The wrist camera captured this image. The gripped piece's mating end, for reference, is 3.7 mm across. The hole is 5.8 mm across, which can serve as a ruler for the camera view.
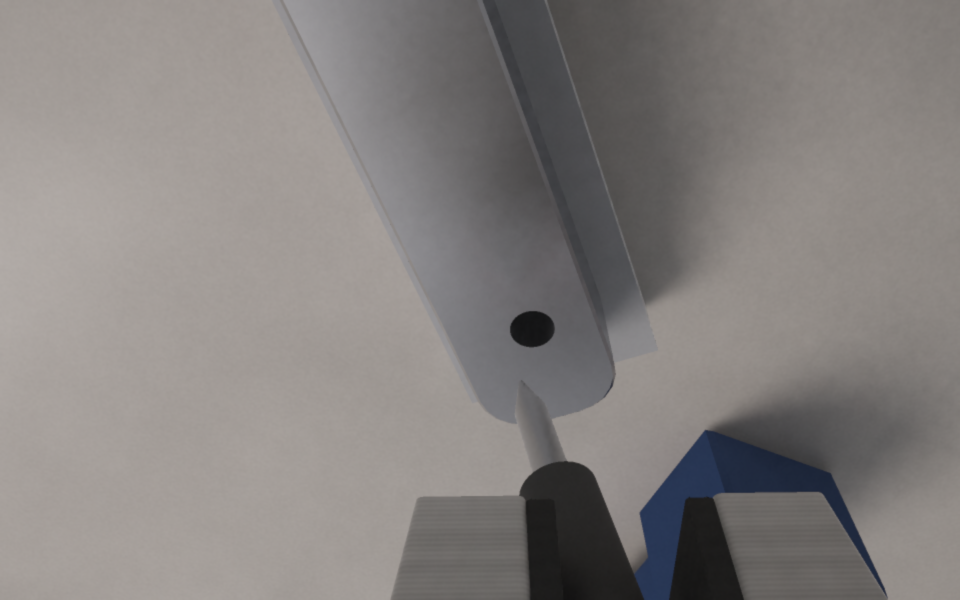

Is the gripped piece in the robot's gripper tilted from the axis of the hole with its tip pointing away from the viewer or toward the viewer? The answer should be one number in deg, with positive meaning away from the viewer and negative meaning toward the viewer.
2
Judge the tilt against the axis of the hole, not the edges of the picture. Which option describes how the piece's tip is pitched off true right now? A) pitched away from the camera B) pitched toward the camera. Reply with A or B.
A
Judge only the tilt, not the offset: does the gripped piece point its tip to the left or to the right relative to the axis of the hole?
left
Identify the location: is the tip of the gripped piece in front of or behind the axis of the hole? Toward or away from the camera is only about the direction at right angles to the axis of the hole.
in front
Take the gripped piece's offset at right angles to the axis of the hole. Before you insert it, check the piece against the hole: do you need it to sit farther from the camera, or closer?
Farther
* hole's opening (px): (532, 329)
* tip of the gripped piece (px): (521, 382)
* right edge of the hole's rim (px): (554, 327)
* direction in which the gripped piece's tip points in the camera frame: [-0.16, -0.51, 0.85]
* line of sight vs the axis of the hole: 36°
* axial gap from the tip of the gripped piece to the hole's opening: 12.0 mm
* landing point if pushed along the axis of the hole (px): (517, 322)
